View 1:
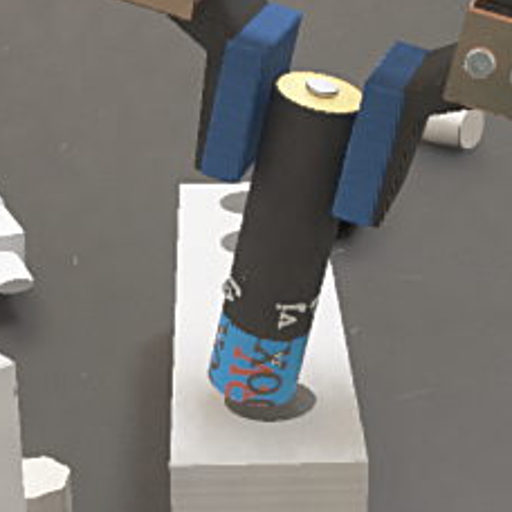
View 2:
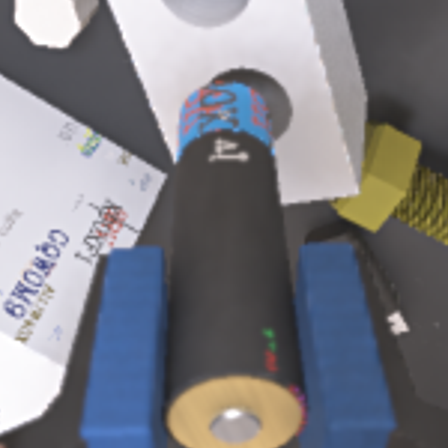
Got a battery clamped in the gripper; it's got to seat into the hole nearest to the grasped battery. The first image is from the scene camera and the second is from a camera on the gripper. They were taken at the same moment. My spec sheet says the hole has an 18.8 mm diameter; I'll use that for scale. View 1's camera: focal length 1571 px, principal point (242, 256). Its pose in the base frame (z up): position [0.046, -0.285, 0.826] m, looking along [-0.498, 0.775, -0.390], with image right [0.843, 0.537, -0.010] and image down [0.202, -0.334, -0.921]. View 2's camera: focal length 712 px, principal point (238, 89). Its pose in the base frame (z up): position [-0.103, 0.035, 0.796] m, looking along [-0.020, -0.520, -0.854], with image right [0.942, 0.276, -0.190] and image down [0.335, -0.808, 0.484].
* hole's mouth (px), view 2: (246, 108)
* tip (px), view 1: (251, 380)
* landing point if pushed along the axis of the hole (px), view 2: (228, 109)
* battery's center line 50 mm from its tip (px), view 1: (304, 164)
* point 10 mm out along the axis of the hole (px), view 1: (270, 355)

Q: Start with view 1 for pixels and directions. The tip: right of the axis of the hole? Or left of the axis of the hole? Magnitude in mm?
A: left, 4 mm
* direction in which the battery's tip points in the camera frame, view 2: [-0.04, -0.53, 0.84]
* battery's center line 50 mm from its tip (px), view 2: (231, 321)

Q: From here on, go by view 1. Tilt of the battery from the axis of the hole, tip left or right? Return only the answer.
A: left
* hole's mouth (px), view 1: (270, 399)
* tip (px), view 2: (224, 119)
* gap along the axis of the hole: 4 mm

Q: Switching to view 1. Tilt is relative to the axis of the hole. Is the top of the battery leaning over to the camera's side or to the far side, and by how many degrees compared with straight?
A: To the camera's side, 6 degrees.

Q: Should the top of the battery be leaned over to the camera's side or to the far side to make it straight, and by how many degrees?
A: To the far side, 6 degrees.
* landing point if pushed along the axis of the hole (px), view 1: (251, 398)

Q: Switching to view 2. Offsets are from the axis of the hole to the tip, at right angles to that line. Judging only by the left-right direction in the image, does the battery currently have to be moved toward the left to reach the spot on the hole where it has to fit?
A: No
